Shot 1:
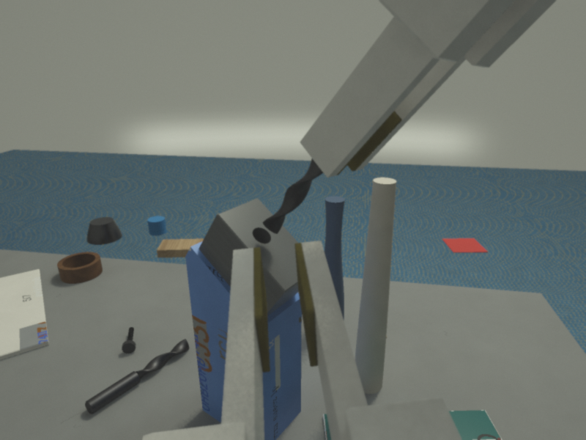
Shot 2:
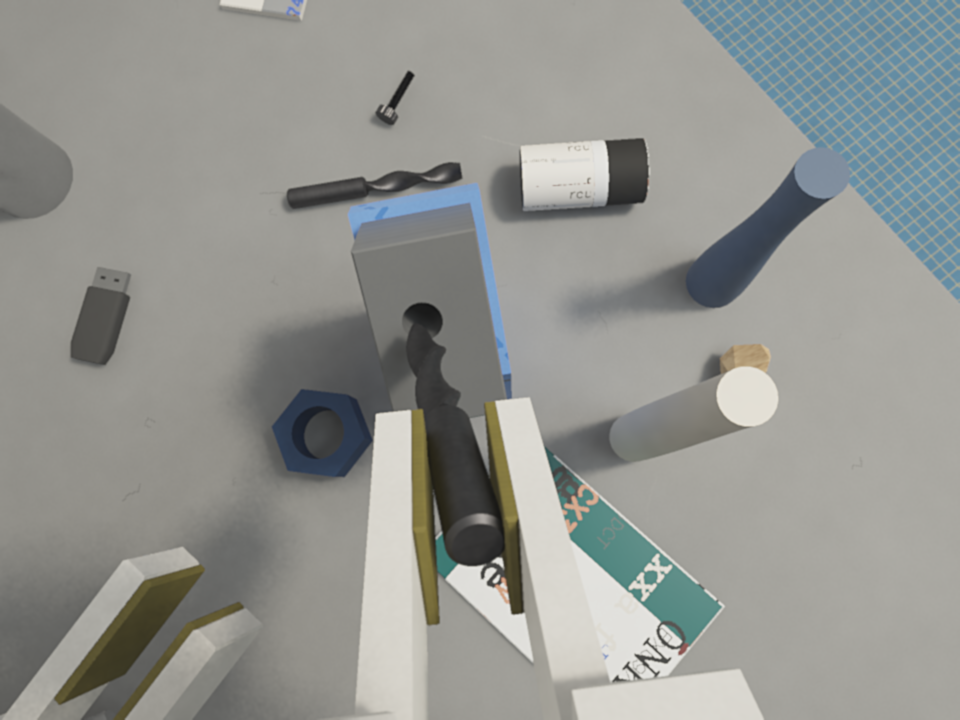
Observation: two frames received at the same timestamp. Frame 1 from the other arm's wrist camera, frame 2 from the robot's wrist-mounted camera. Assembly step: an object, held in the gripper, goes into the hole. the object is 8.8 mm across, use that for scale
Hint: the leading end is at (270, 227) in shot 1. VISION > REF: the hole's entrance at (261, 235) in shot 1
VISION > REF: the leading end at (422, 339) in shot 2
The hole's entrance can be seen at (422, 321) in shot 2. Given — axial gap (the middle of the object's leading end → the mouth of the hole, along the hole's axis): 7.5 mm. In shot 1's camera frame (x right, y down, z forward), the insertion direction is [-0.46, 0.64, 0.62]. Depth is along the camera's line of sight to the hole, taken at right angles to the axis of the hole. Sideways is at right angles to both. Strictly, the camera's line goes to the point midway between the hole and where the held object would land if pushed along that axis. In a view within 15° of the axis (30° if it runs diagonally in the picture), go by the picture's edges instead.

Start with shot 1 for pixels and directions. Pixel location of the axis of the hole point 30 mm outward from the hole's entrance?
(290, 193)
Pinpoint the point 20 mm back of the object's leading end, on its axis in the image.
(292, 198)
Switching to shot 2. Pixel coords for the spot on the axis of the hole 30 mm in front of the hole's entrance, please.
(420, 376)
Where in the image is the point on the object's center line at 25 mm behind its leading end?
(435, 385)
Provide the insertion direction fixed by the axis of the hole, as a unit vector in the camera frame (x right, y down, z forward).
[-0.06, -0.42, 0.91]
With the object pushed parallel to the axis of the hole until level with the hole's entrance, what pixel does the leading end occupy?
(423, 326)
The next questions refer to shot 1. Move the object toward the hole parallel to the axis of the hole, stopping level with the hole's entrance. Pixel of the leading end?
(263, 237)
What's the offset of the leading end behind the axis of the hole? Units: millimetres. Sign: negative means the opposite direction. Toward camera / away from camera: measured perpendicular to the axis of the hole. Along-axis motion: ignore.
-0.6
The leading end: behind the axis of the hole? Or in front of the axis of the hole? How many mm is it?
0.6 mm in front
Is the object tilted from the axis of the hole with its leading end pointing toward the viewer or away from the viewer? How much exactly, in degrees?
6° toward
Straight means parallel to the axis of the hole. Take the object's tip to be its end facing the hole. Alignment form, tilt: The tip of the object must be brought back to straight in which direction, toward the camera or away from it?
The tip must be brought back 6° away from the camera.
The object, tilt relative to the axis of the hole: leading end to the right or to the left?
Left
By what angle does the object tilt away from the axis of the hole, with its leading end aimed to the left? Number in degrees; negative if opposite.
2
